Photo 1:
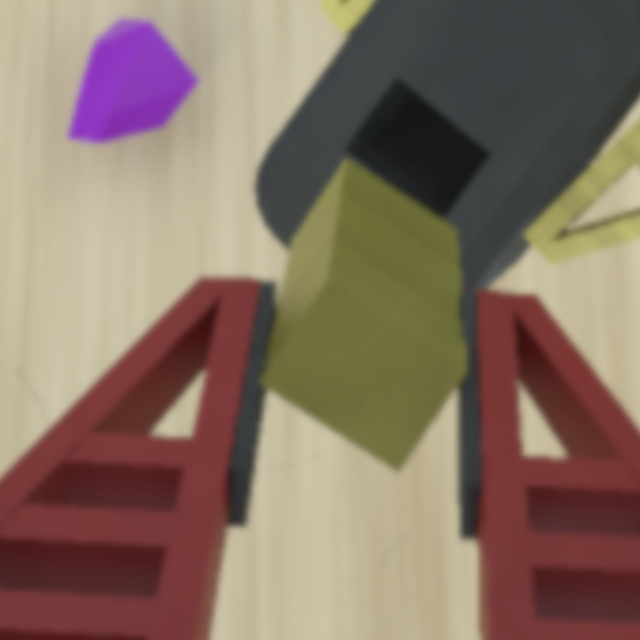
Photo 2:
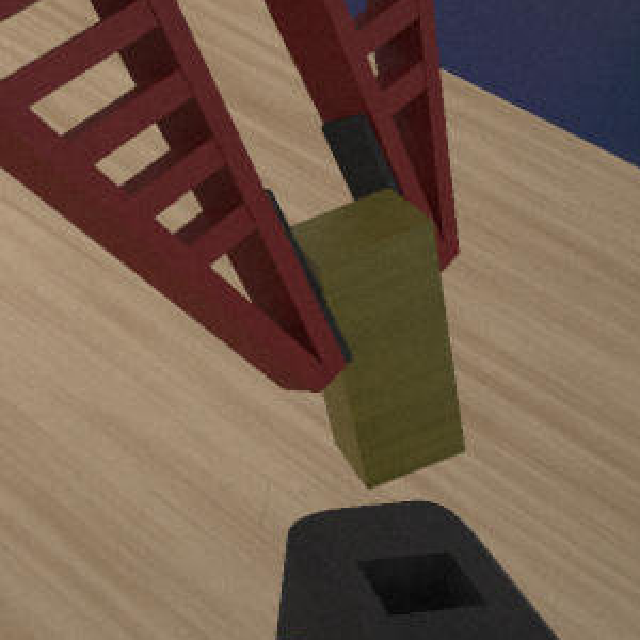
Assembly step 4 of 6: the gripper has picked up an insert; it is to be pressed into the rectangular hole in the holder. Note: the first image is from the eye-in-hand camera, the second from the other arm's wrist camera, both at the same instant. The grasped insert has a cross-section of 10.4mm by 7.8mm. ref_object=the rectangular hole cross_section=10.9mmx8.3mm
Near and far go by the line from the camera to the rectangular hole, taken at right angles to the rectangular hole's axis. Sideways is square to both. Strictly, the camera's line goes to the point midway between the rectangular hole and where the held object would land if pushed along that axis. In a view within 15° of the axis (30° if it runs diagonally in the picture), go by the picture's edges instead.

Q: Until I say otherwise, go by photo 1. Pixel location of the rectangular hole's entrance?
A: (416, 151)

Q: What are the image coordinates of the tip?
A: (374, 234)

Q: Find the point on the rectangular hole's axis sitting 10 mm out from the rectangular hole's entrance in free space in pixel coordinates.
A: (381, 167)

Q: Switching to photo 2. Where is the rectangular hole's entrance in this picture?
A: (419, 582)

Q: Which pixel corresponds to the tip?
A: (397, 447)

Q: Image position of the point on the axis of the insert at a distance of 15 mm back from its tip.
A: (375, 332)

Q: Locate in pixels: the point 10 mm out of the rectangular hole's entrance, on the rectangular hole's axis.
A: (434, 508)

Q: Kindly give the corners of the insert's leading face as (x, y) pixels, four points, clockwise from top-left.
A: (334, 443), (425, 407), (465, 451), (367, 490)

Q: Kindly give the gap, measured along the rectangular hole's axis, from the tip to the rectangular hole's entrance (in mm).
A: 16.4

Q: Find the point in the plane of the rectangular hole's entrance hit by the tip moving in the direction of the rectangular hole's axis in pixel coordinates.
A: (377, 570)

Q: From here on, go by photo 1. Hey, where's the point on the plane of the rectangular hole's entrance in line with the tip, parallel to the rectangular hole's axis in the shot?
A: (433, 201)

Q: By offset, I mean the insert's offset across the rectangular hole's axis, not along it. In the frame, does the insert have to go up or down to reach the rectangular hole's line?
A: It has to go up in the frame.

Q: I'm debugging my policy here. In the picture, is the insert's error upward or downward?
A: Downward

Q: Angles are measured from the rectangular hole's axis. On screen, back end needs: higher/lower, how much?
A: Higher, 15°

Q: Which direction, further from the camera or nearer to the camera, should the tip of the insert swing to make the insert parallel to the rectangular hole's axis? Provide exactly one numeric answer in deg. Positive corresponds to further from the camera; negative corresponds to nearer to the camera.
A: -11

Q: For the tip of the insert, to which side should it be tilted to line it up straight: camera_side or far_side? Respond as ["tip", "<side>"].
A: ["tip", "camera_side"]

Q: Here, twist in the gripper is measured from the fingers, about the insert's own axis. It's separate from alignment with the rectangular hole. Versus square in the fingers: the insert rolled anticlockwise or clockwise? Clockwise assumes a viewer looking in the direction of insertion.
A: clockwise

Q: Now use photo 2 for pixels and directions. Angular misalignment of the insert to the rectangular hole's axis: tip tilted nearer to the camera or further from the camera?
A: further

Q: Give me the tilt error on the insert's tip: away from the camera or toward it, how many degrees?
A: Away from the camera, 13°
